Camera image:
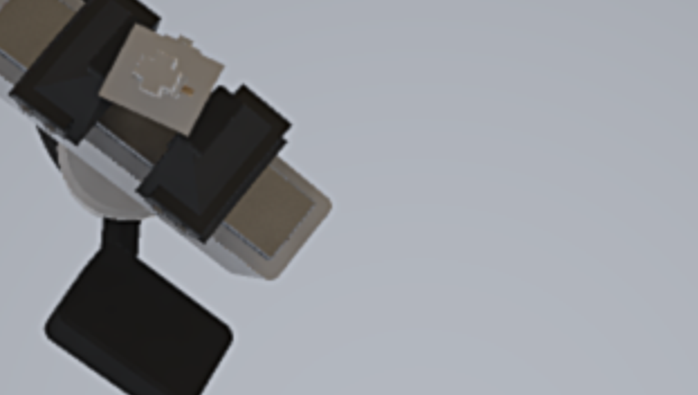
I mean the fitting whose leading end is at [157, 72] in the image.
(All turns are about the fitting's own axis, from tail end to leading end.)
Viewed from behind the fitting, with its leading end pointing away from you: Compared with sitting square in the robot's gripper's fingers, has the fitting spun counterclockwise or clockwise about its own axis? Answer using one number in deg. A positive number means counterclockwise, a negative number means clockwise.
-13

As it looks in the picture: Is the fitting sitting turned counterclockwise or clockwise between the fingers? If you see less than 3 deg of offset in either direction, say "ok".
counterclockwise

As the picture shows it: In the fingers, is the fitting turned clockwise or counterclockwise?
counterclockwise
